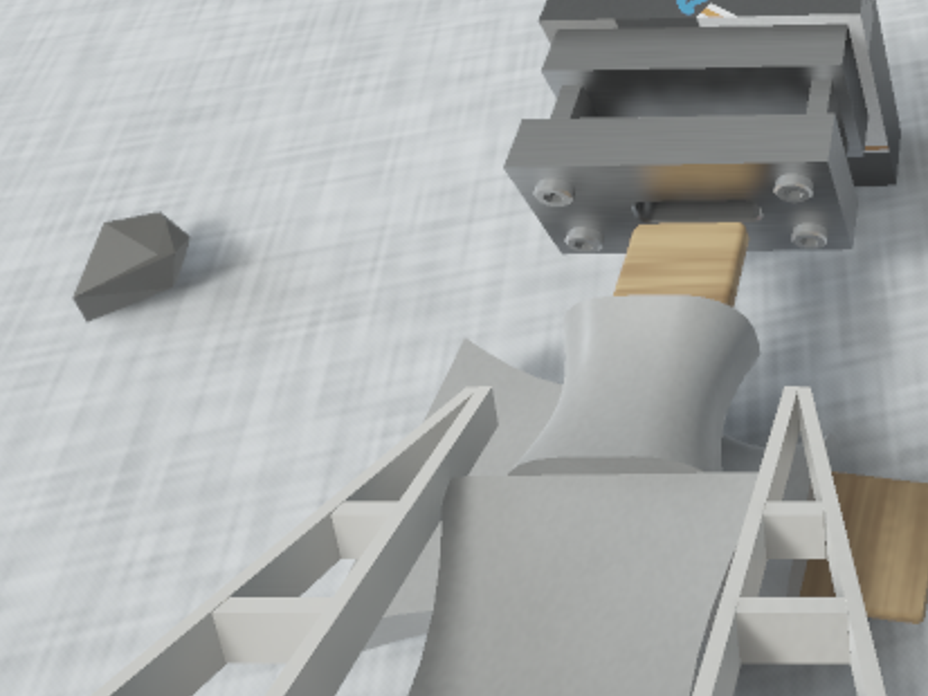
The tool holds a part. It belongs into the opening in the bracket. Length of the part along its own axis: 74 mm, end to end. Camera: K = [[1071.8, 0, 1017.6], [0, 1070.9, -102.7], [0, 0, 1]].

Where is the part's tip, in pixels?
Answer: x=692, y=230
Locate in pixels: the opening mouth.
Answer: x=697, y=212
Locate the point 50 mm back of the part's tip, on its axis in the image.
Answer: x=580, y=639
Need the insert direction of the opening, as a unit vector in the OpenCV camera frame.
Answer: [0.00, -0.70, 0.72]
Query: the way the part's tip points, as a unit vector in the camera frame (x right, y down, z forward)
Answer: [0.00, -0.62, 0.78]
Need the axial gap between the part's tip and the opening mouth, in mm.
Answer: 2.9 mm
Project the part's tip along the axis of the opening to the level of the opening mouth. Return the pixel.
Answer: x=697, y=212
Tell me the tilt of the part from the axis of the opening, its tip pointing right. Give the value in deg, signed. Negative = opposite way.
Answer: 2
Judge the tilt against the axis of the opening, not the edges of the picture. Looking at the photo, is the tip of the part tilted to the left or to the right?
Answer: To the right.
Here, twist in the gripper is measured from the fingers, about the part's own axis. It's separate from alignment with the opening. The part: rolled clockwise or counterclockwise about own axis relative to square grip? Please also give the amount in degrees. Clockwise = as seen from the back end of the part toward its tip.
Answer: Counterclockwise, 2 deg
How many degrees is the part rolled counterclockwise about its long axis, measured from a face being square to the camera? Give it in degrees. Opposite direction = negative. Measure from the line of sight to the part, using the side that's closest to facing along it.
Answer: 21
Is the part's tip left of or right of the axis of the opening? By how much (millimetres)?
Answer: 0.0 mm
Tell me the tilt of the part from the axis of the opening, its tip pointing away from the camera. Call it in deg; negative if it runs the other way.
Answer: 6
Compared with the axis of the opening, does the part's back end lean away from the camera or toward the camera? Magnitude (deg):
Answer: Toward, 6 deg
